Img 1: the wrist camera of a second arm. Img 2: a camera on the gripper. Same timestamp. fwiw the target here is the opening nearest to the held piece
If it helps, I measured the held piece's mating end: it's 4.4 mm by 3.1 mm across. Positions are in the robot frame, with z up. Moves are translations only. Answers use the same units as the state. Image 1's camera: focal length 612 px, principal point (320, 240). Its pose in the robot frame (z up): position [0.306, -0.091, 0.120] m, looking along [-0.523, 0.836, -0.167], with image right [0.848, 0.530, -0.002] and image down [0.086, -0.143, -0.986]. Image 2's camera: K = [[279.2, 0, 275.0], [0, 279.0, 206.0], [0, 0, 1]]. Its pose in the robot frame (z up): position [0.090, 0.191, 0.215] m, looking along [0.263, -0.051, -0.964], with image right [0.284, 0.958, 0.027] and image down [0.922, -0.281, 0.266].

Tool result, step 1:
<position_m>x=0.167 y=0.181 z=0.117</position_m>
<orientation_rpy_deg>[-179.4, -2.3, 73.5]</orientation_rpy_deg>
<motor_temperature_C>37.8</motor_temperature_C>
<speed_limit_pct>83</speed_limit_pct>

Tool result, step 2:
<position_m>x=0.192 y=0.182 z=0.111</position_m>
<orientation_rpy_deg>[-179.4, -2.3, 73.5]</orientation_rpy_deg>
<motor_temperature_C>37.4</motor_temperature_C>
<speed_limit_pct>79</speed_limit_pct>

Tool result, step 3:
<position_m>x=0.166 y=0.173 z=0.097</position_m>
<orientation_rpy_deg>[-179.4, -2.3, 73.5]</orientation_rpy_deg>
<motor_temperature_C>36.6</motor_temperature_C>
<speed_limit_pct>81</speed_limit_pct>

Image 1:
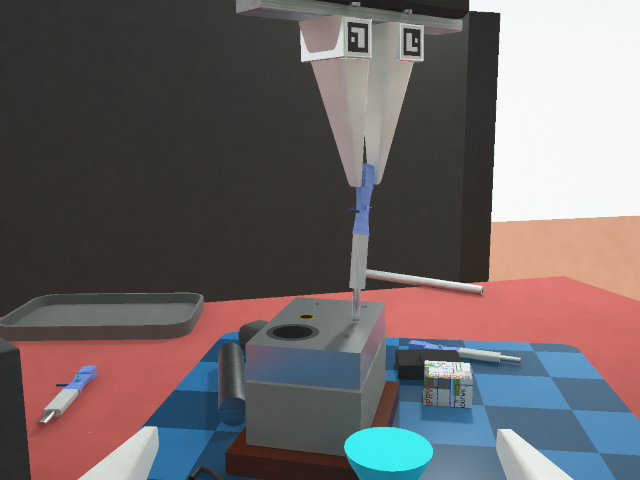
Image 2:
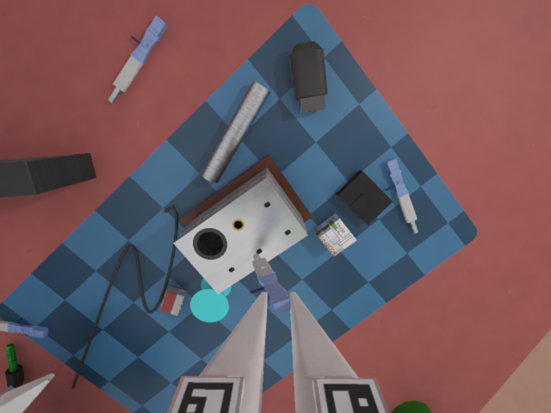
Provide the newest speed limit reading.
81%
